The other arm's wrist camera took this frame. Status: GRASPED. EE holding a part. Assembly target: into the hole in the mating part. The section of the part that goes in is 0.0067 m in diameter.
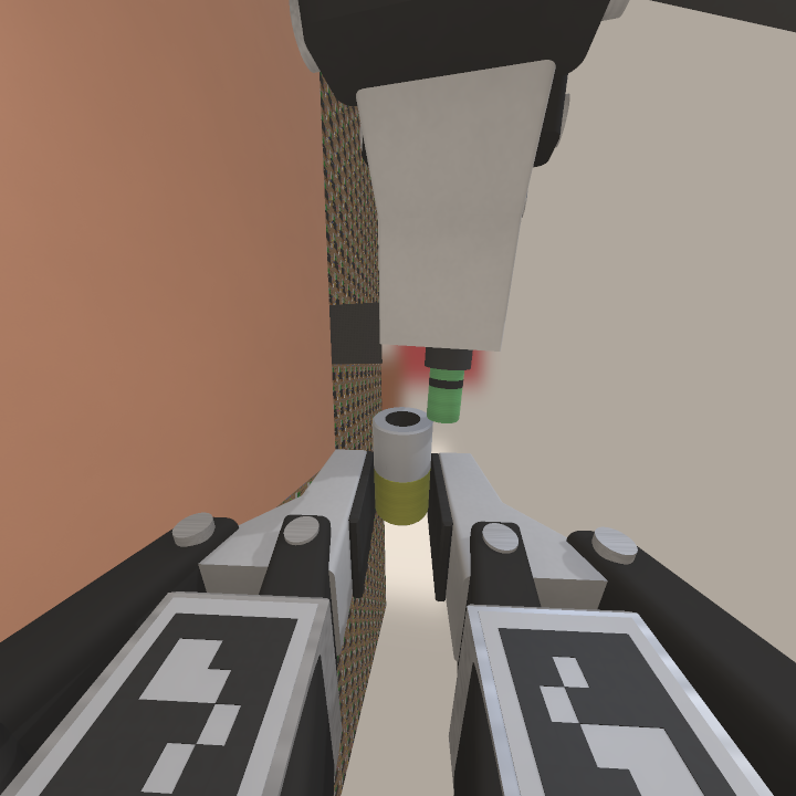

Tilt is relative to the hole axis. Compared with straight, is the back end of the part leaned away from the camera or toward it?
Away from the camera

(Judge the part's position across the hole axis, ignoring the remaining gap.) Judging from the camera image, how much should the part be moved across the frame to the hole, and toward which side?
8.4 mm toward the left

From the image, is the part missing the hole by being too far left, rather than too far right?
No

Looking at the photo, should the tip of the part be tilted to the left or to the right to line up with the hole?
To the right.

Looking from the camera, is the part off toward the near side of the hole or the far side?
Near side

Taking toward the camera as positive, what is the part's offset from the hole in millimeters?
1.4 mm

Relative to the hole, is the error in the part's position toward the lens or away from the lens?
Toward the lens
